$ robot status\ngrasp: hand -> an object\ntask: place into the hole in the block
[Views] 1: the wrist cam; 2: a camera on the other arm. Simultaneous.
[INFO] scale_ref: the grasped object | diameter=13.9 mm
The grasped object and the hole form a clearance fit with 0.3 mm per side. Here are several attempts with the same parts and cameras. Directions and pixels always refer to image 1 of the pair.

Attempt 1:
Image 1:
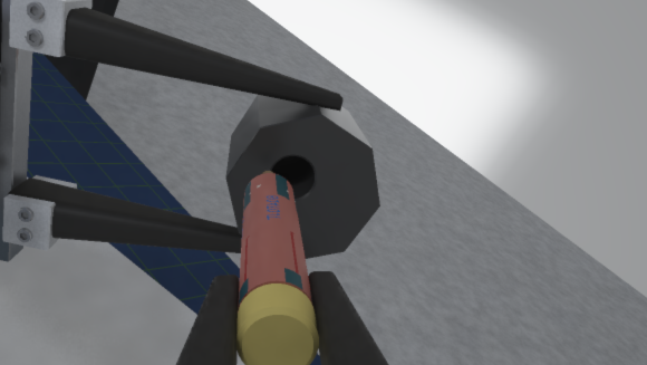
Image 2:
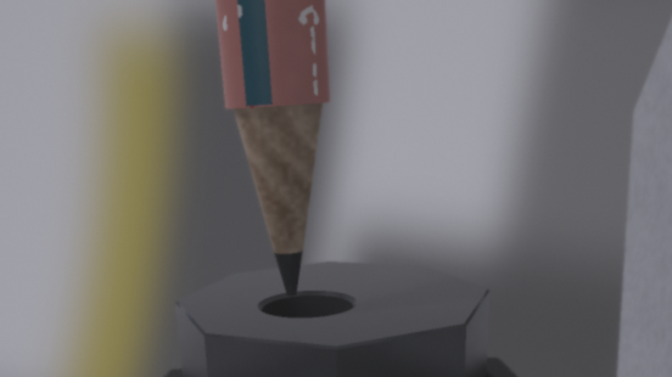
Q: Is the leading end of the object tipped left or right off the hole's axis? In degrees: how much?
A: 0°
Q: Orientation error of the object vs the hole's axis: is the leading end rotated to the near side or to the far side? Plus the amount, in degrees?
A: Far side, 1°

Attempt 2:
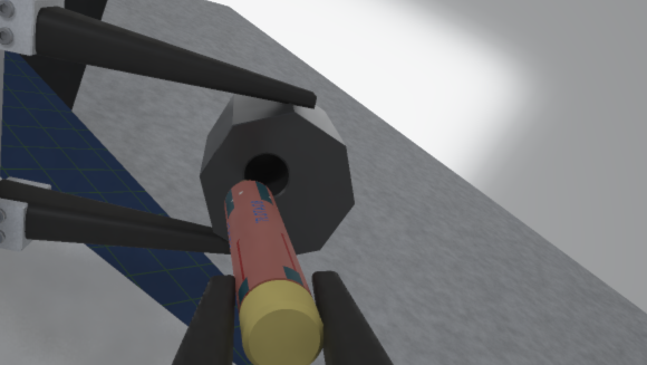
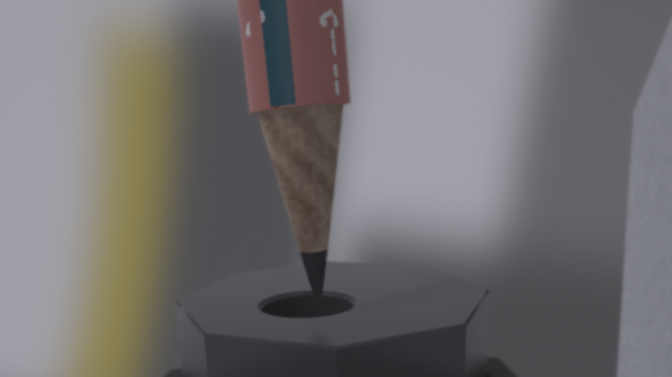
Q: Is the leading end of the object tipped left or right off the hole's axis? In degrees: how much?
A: Left, 4°
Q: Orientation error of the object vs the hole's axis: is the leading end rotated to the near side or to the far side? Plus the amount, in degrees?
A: Far side, 2°

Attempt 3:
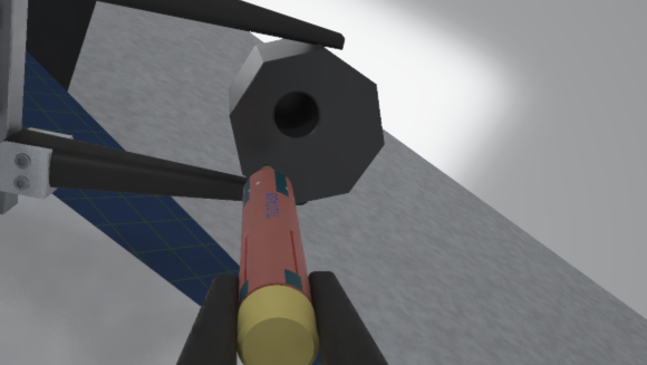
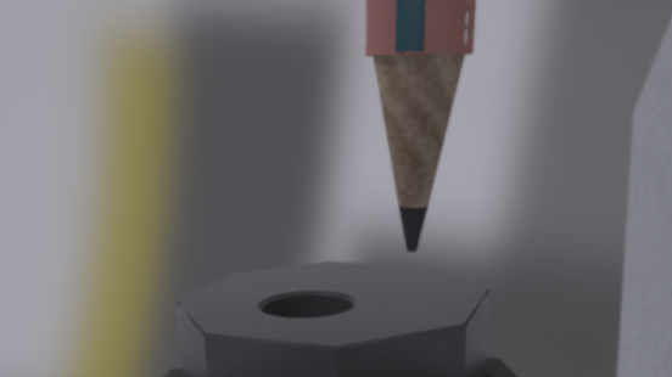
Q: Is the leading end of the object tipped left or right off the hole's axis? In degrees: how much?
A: Right, 2°
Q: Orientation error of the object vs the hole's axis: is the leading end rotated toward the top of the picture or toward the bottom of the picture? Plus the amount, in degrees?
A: Up, 1°

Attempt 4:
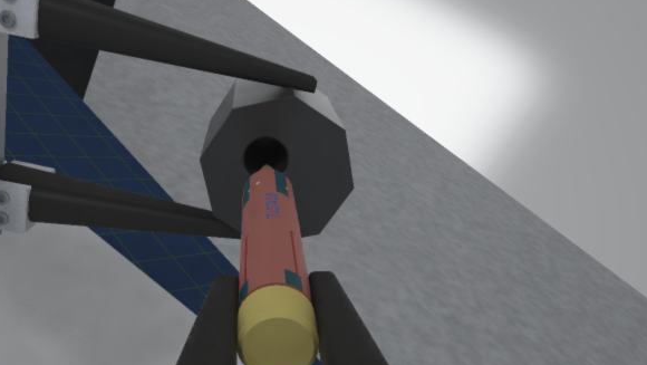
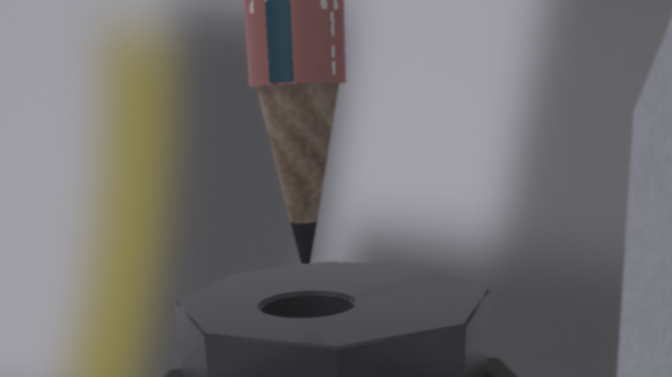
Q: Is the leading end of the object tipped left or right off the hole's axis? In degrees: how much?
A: 0°
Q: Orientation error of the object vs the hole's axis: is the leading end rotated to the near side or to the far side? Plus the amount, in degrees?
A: 0°

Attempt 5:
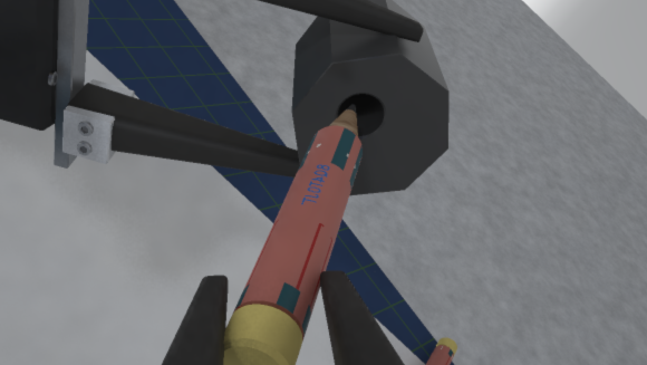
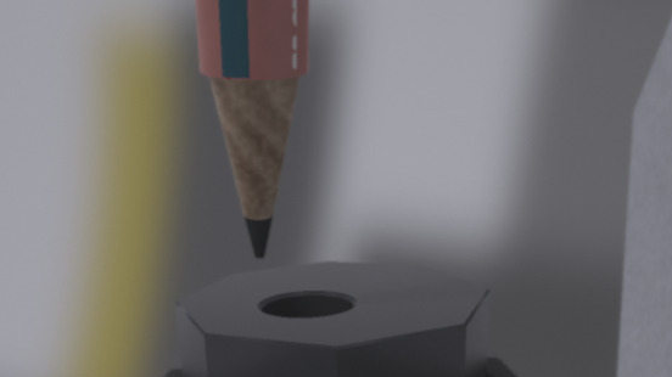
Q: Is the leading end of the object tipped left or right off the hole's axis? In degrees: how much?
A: Right, 12°

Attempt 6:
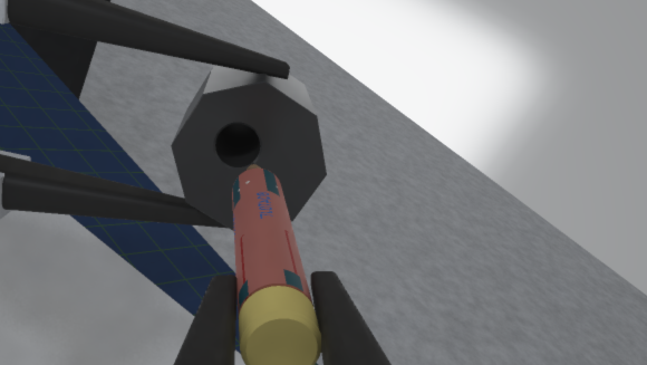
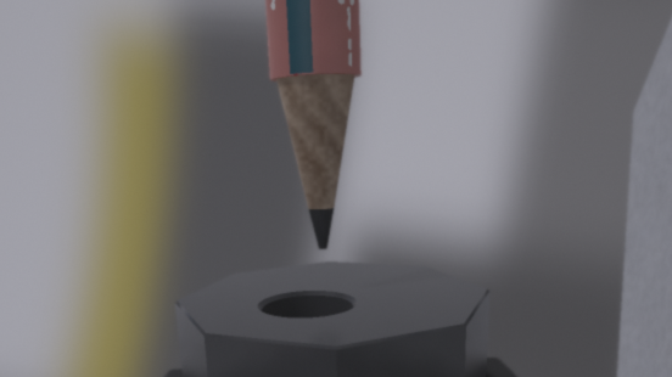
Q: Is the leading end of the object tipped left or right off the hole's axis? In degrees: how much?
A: Left, 3°
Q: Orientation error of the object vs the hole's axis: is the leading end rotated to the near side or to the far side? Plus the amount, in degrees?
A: 0°
